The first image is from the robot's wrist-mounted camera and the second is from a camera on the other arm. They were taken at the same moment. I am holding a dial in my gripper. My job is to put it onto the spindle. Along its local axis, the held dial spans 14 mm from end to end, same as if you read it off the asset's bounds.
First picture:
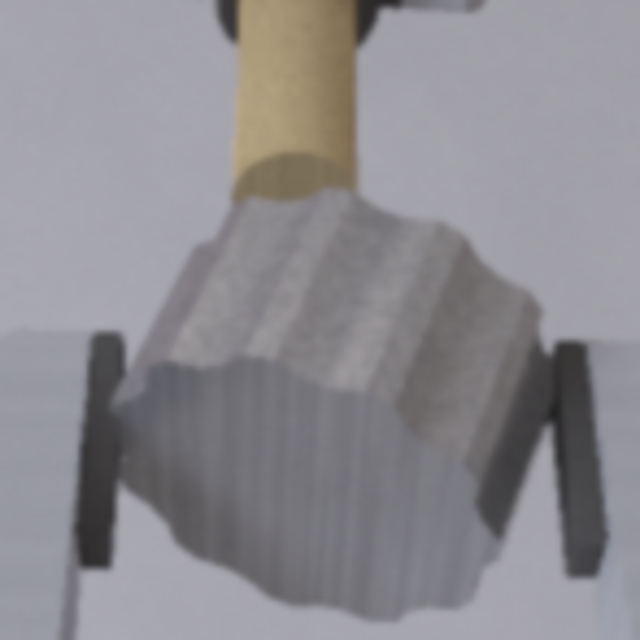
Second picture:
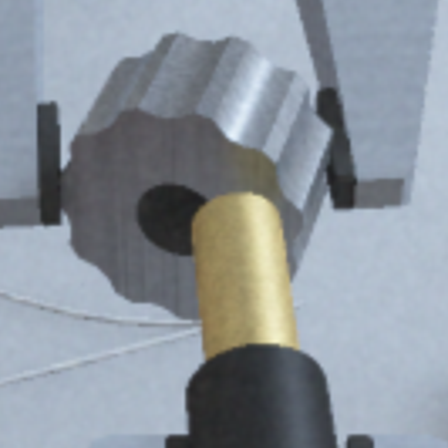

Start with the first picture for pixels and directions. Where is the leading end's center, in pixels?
(370, 333)

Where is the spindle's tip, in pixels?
(295, 199)

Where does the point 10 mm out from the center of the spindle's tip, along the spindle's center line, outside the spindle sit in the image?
(293, 310)

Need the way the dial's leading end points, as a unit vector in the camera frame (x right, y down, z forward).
[0.34, -0.74, 0.57]

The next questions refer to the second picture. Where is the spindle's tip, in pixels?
(236, 227)

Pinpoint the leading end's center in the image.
(177, 220)

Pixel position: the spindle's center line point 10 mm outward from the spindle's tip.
(227, 158)

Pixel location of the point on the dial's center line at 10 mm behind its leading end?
(205, 162)

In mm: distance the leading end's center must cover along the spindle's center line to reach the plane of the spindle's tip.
7 mm

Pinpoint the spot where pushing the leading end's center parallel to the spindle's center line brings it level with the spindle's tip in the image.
(182, 270)

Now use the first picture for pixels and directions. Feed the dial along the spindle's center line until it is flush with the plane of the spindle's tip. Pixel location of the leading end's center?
(369, 257)

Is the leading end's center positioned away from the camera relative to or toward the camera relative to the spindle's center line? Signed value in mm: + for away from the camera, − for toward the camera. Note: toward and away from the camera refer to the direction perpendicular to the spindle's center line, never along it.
5

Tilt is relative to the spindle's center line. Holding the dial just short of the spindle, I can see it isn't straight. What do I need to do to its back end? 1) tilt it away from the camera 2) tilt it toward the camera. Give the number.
2

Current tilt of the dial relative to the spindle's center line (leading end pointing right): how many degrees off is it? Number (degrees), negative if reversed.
19

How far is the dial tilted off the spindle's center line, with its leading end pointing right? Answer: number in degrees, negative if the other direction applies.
19

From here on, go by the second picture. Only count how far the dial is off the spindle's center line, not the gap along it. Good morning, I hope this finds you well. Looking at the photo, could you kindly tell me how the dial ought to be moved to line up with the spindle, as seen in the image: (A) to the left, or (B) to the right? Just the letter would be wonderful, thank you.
B

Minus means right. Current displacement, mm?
5 mm
